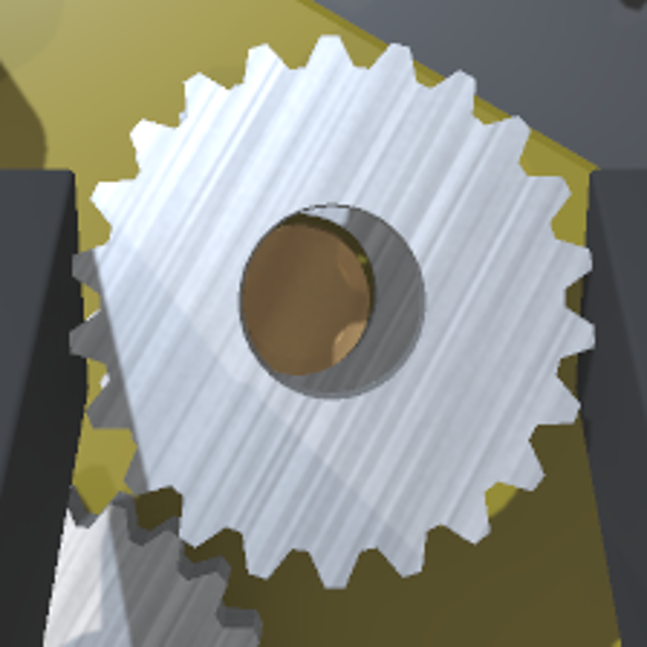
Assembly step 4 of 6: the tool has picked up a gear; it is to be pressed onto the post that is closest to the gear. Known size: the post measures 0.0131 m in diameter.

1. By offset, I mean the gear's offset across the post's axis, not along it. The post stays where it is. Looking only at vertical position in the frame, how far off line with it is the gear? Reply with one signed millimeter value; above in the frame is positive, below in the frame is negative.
+0.8 mm
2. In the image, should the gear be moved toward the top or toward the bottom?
Bottom
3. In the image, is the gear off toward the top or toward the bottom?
Top
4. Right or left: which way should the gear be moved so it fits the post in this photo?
left
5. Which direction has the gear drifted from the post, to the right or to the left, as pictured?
It has drifted to the right.
